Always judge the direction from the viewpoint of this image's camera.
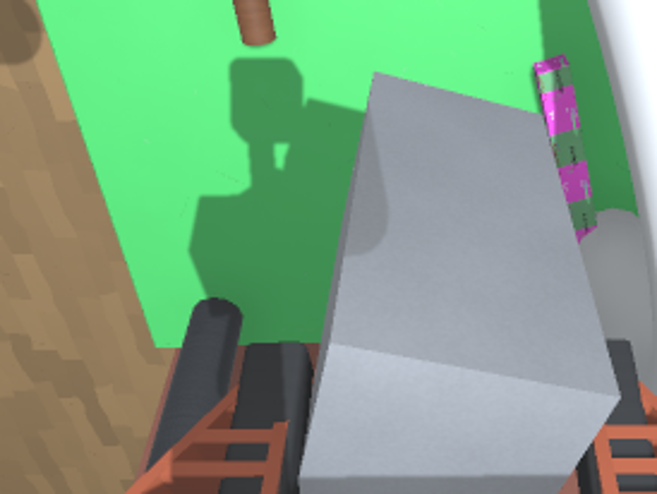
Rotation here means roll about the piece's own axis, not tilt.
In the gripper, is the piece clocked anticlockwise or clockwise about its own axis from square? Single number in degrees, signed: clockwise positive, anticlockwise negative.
16
